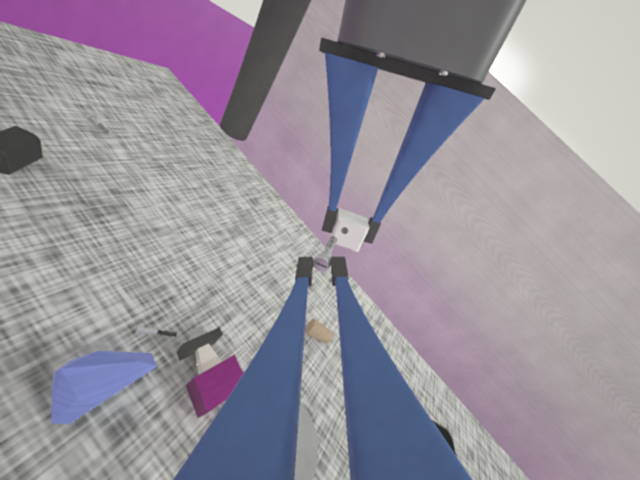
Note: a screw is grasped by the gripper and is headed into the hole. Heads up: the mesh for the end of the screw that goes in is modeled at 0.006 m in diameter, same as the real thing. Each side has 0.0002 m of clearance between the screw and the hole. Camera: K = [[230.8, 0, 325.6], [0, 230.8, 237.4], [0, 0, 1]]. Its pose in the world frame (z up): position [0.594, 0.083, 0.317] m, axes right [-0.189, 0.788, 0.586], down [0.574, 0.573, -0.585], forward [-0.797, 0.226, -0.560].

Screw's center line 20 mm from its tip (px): (327, 251)
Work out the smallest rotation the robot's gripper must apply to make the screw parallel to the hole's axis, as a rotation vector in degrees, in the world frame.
[-2, -6, 8]
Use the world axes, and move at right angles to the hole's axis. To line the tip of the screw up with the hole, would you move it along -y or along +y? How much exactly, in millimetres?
5.7 mm +y
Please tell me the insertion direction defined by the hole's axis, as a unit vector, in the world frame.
[-0.98, 0.00, -0.20]
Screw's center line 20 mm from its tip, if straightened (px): (332, 251)
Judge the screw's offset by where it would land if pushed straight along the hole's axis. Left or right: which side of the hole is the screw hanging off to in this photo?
left
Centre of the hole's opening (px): (344, 230)
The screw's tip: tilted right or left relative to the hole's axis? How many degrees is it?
10 degrees right
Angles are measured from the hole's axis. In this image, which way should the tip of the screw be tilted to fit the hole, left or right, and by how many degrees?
Left, 10 degrees
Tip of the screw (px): (333, 239)
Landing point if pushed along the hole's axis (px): (334, 232)
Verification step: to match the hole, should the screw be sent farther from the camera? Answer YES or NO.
NO
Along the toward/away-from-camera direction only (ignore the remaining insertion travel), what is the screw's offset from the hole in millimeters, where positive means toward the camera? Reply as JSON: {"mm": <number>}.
{"mm": -1.9}
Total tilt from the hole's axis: 10 degrees
